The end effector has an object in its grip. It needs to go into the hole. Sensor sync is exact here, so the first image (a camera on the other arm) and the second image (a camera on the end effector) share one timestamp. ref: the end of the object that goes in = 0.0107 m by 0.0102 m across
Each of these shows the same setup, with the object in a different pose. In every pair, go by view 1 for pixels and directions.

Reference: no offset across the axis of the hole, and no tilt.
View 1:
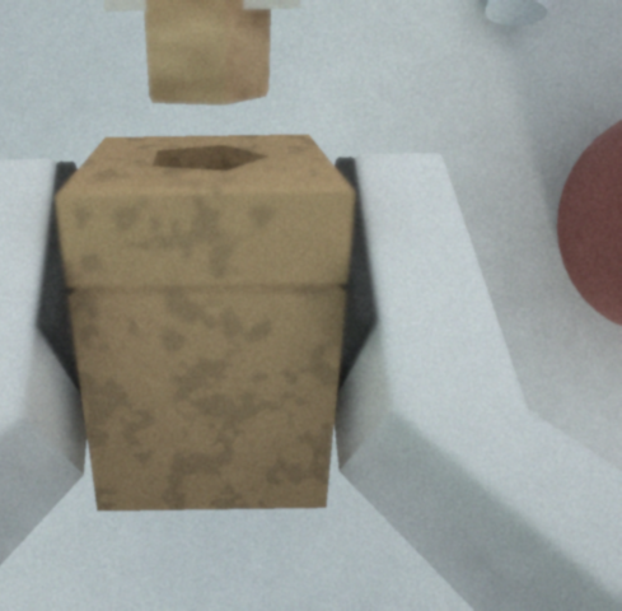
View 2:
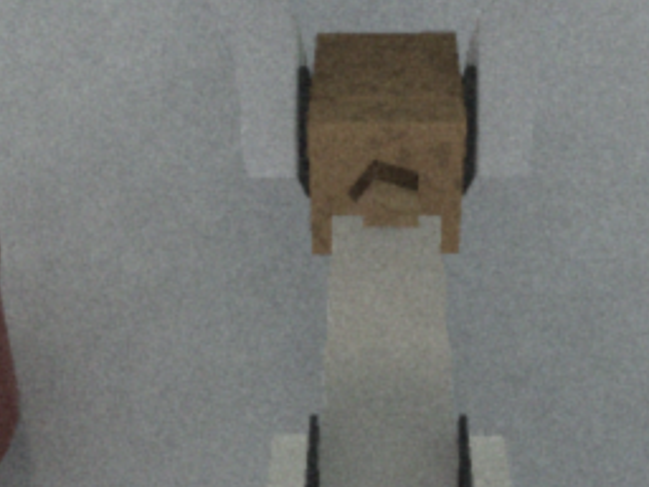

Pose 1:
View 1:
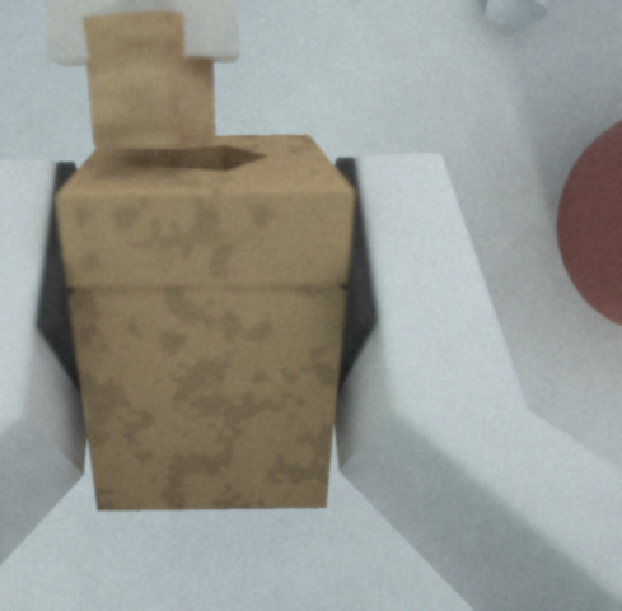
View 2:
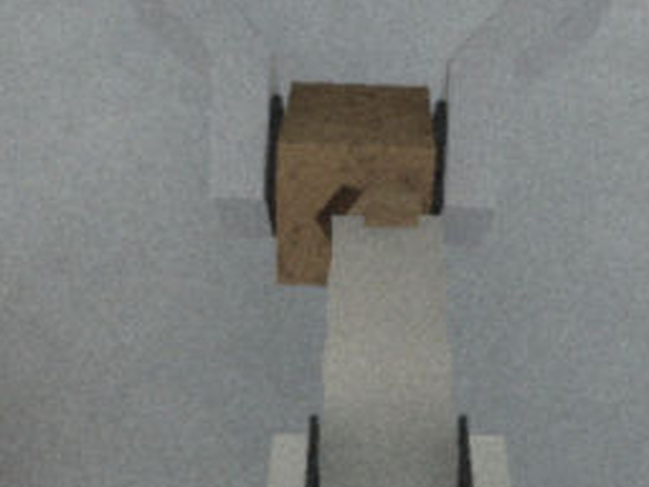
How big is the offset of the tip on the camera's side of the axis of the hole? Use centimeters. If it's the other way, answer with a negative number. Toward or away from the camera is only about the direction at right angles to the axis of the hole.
0.20
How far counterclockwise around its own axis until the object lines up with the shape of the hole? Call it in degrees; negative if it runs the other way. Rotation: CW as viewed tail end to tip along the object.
-2.6
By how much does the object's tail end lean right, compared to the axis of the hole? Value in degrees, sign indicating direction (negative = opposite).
-0.1
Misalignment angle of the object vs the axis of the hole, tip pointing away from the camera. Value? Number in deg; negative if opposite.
-9.2
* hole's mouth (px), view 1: (206, 157)
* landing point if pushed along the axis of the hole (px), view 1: (152, 163)
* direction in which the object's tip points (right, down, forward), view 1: [0.03, 0.96, 0.29]

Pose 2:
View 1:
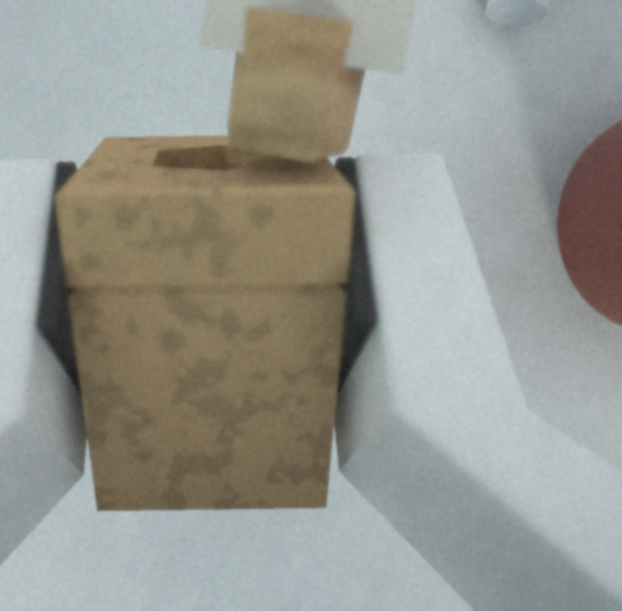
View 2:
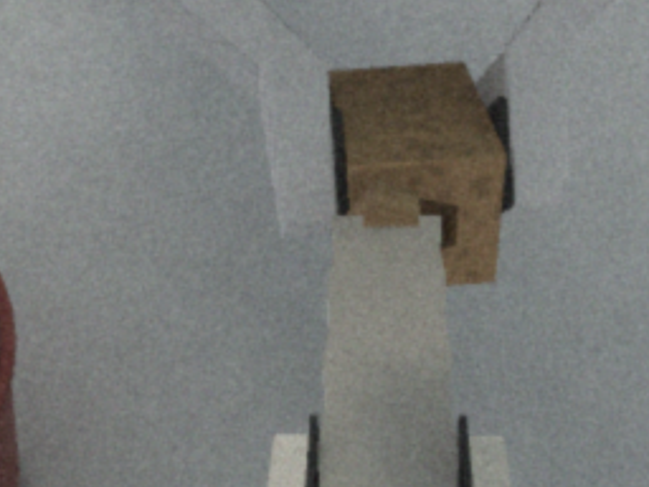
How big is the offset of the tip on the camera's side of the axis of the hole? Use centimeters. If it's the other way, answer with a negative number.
0.43
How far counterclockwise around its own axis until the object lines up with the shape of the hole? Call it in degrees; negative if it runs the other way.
0.0
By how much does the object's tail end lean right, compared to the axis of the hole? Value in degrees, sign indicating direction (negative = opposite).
7.9
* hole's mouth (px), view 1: (206, 157)
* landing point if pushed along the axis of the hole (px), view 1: (280, 167)
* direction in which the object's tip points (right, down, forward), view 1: [-0.12, 0.89, 0.44]

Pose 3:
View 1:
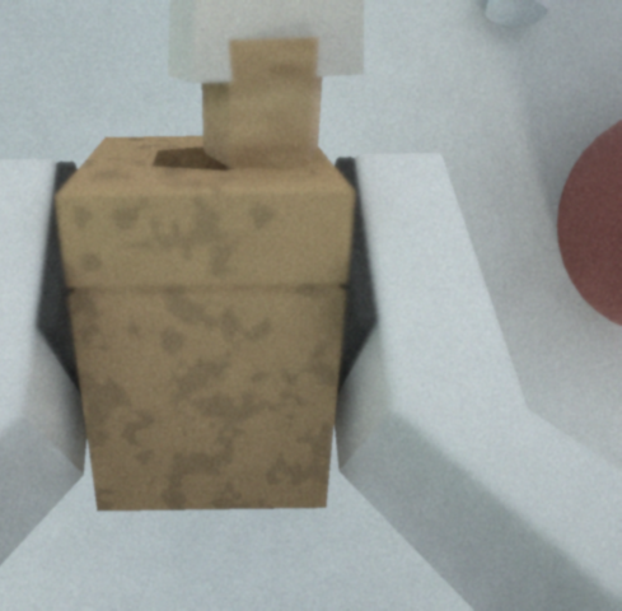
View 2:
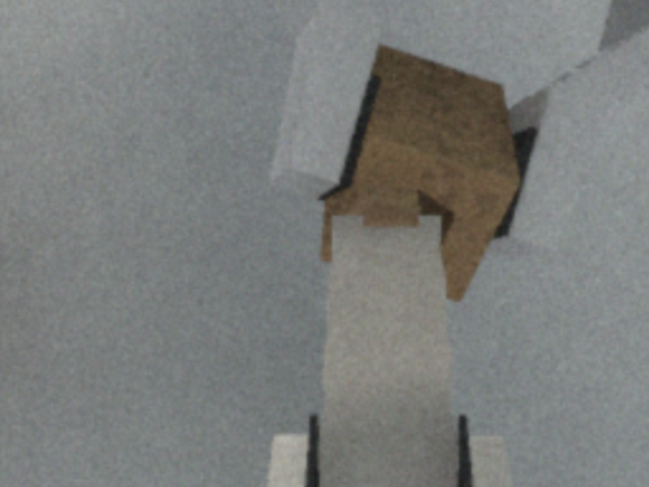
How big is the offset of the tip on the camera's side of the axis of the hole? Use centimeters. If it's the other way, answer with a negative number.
0.05
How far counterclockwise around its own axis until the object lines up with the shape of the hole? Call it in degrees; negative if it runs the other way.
-19.9
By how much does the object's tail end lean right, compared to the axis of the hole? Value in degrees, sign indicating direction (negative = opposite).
0.0
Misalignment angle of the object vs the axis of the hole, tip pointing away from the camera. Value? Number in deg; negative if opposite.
0.0
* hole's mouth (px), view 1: (206, 157)
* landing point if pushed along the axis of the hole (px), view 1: (262, 157)
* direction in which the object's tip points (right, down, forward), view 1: [0.01, 0.90, 0.44]

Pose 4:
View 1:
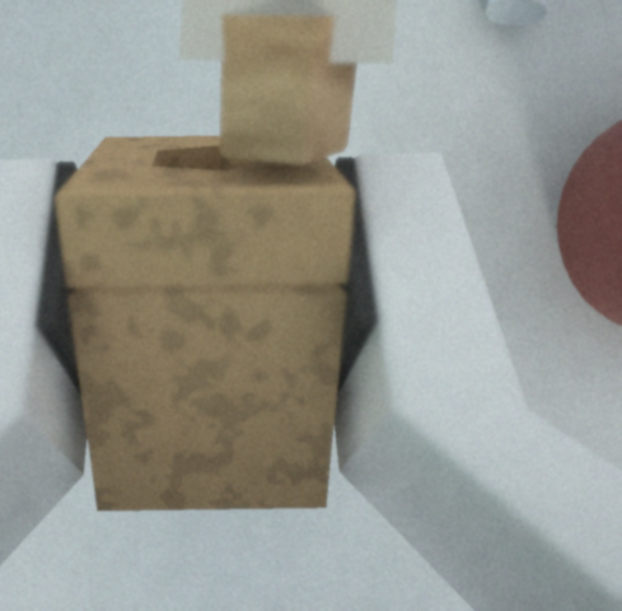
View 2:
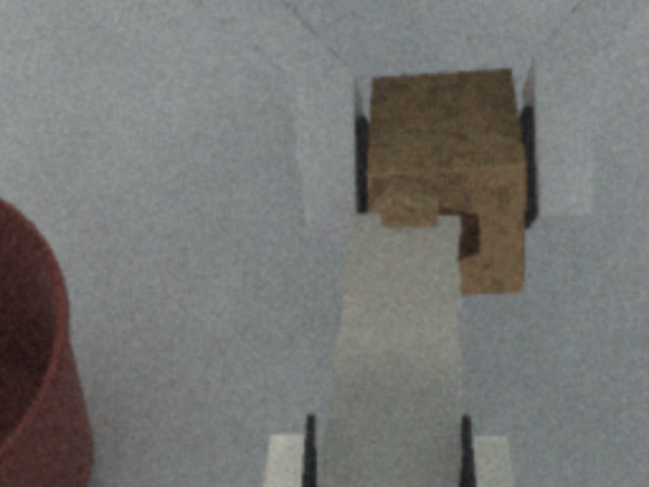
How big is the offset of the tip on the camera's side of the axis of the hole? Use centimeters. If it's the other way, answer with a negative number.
0.56
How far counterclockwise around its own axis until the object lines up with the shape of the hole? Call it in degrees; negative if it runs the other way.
3.9
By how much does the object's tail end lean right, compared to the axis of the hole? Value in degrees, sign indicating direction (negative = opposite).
1.6
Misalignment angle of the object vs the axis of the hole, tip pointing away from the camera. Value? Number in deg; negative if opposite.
0.0
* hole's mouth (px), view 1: (206, 157)
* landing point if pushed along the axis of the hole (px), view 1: (276, 171)
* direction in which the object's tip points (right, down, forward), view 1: [-0.01, 0.90, 0.44]

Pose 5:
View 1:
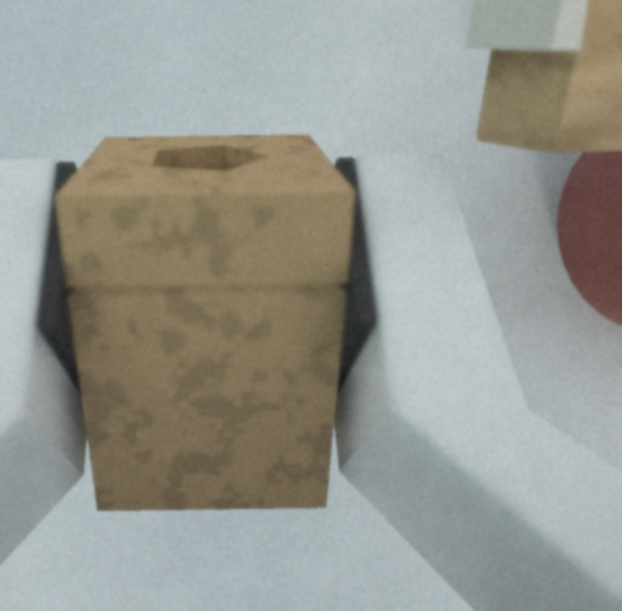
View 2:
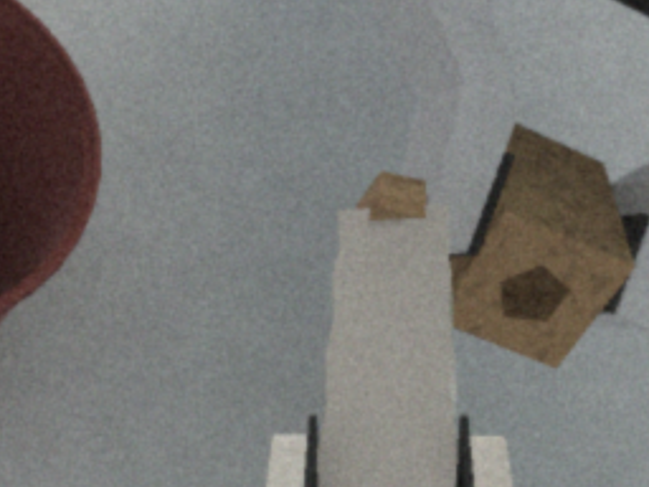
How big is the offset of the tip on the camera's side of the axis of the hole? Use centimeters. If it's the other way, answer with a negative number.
0.00
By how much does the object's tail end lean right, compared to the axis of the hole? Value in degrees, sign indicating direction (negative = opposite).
0.5
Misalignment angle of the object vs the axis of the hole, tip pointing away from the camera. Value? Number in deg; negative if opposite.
-1.9
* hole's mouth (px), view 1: (206, 157)
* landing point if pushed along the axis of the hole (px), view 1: (541, 170)
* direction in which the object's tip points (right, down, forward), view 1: [0.00, 0.91, 0.41]
